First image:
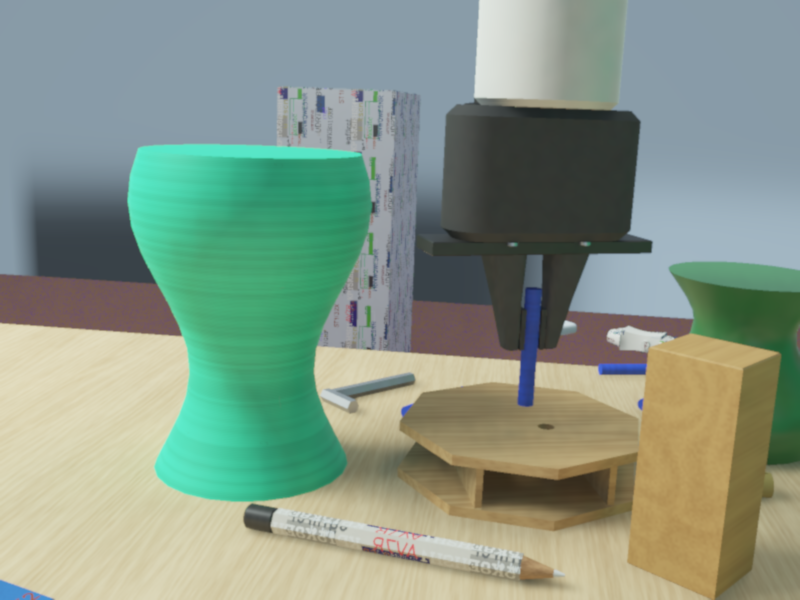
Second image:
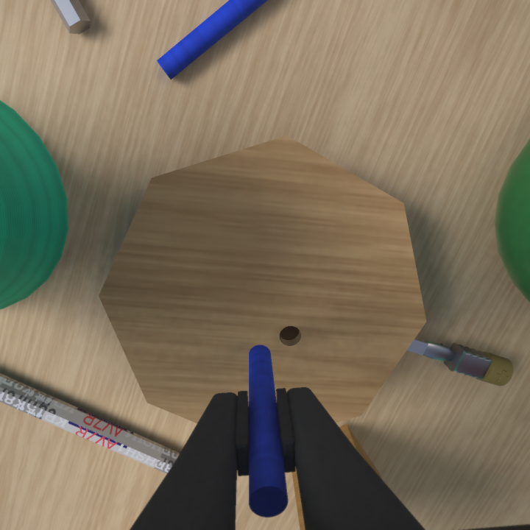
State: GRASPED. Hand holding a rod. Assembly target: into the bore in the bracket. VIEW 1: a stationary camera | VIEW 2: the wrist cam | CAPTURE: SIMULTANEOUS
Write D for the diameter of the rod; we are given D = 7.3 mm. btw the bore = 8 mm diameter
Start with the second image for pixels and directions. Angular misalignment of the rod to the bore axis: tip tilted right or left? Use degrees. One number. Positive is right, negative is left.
0.0
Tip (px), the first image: (525, 404)
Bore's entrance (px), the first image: (546, 426)
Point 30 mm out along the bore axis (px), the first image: (550, 365)
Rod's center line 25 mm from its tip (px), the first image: (529, 351)
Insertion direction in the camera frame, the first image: [-0.04, 0.98, 0.22]
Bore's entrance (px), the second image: (290, 336)
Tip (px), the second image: (259, 354)
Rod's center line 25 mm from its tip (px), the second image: (262, 402)
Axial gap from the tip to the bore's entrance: 11.8 mm
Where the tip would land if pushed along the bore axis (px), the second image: (258, 338)
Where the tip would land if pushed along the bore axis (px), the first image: (523, 428)

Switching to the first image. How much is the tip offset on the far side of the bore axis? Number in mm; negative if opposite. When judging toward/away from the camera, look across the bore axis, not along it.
-5.2

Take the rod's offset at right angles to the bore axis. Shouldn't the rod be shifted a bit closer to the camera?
No
